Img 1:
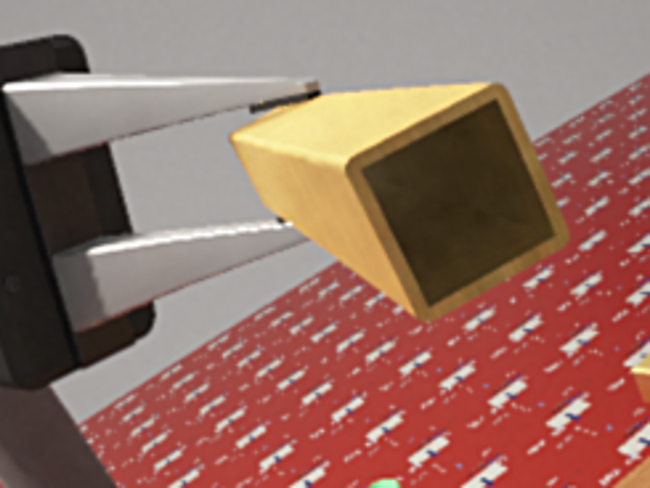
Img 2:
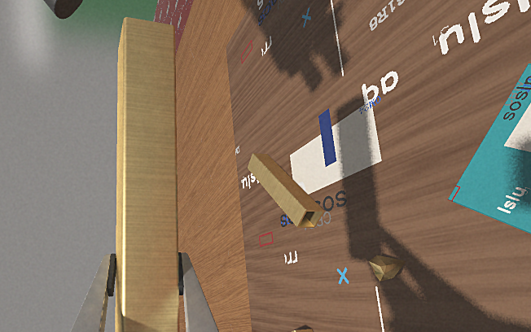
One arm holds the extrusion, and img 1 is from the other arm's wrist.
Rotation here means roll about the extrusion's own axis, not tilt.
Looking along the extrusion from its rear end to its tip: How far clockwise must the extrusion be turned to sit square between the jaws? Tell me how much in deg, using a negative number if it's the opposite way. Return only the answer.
-14.2
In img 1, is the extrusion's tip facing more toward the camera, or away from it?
toward
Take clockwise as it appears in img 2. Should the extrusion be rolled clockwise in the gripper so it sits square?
no
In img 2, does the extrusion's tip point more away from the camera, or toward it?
away
